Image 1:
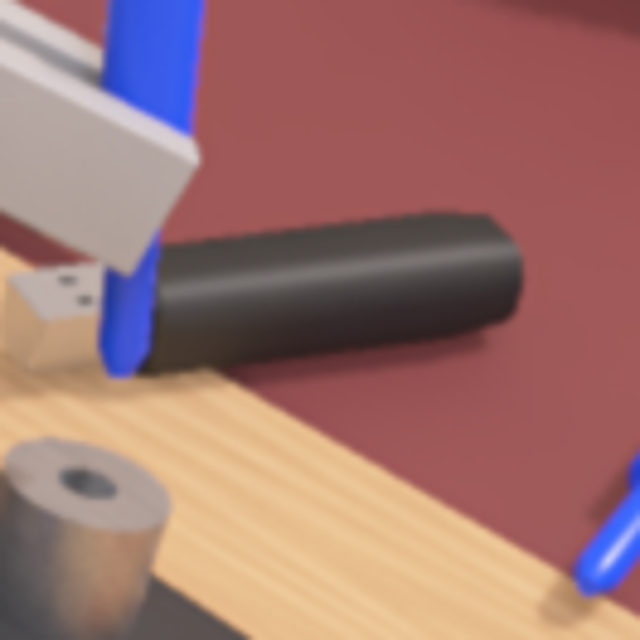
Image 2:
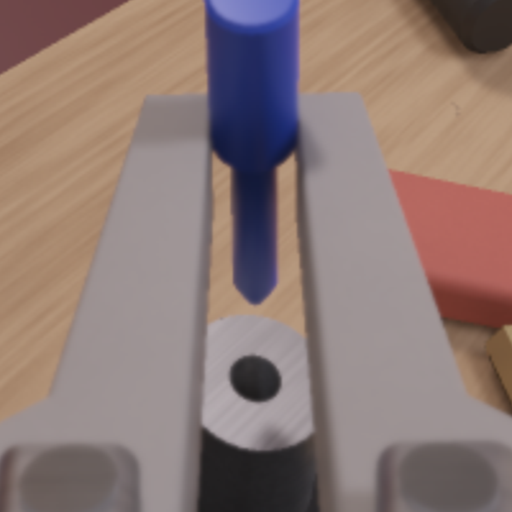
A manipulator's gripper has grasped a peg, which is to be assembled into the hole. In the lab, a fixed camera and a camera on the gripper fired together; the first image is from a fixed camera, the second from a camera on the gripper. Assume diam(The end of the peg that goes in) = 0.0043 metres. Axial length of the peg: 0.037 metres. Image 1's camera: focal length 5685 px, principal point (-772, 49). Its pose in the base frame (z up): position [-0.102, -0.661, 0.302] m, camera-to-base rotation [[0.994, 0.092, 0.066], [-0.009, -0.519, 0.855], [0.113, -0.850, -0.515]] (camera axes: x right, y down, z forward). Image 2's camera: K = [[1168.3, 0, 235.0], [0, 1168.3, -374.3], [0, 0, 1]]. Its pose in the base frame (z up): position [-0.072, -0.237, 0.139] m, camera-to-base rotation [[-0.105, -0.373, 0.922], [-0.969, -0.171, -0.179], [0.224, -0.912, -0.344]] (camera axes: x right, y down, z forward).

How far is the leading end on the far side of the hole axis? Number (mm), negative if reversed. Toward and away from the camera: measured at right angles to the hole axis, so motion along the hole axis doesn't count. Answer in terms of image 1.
+1

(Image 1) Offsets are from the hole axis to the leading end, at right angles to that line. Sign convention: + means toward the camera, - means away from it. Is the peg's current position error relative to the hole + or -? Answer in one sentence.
The error is -.

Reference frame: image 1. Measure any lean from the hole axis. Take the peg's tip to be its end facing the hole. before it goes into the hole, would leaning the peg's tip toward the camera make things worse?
yes

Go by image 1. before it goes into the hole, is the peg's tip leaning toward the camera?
yes

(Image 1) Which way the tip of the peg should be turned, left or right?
It should be turned to the left.

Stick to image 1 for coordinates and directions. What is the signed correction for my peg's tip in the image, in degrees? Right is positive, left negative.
-11°

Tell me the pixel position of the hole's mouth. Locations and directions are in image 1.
(87, 483)

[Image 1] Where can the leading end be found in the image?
(118, 374)

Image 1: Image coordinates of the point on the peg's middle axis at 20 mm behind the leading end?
(141, 147)

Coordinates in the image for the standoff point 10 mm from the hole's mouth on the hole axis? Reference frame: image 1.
(120, 381)

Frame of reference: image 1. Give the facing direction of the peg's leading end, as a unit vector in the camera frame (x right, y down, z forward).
[-0.05, 0.96, 0.29]

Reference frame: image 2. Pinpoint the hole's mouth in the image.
(255, 378)

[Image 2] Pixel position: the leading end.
(255, 295)

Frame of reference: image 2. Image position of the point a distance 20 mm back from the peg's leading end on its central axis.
(253, 145)

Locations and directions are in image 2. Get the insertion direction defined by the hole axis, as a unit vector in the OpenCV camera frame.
[-0.13, 0.96, 0.27]

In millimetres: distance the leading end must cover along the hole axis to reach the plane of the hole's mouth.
10 mm

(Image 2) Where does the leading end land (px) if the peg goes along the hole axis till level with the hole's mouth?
(242, 377)

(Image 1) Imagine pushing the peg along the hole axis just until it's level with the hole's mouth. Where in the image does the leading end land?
(86, 475)

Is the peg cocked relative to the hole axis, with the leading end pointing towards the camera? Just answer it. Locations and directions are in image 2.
No

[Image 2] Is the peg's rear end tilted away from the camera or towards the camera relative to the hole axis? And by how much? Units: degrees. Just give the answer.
11 deg towards
